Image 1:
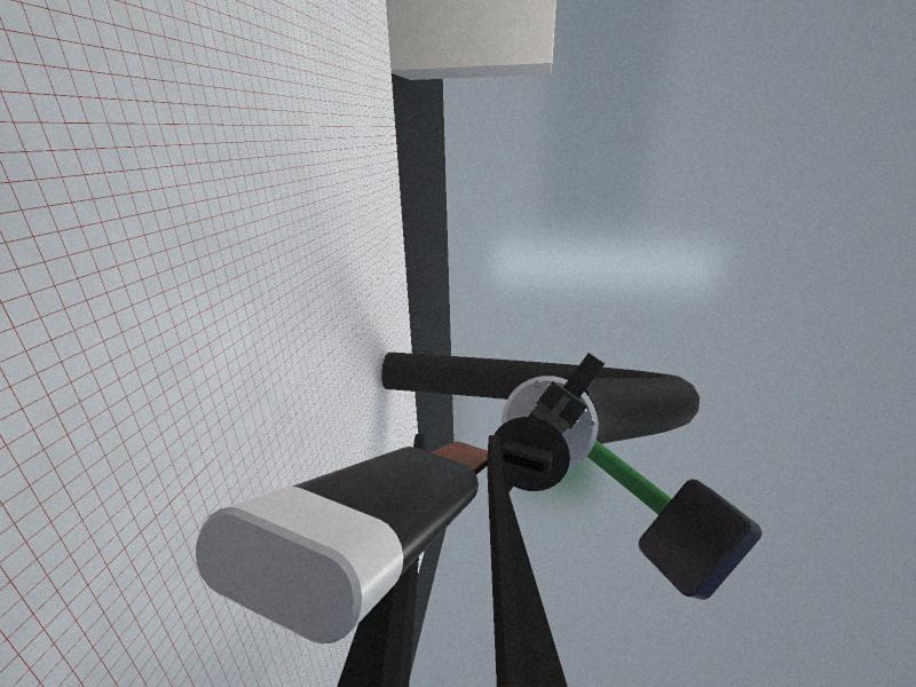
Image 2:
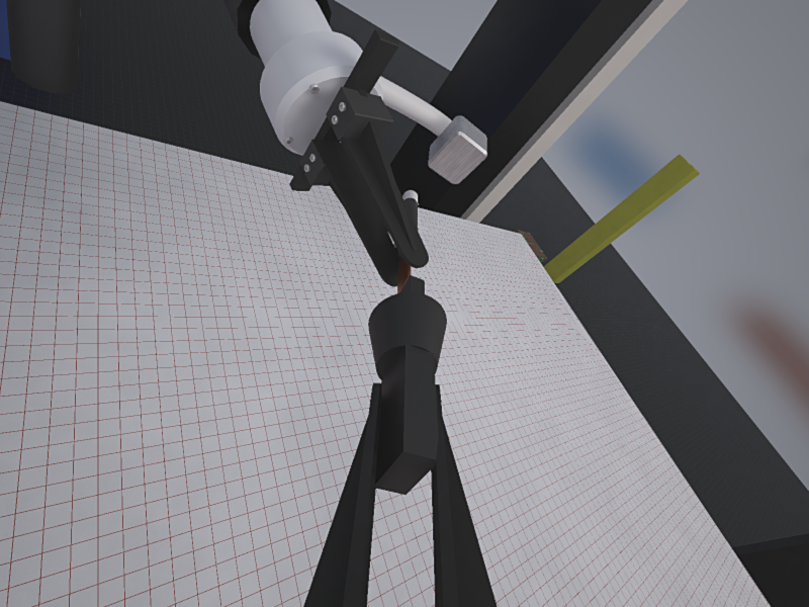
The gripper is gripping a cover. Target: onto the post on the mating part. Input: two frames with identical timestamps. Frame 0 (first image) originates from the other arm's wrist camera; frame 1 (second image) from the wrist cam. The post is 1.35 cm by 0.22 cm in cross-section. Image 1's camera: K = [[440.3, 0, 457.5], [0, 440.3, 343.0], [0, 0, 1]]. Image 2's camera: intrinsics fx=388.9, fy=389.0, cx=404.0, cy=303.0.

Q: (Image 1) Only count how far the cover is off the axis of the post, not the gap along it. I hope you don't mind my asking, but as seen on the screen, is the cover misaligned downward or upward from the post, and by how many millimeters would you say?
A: Downward, 6 mm
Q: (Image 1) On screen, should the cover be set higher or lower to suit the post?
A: higher
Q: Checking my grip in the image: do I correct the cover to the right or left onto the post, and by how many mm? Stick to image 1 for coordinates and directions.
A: Left, 12 mm
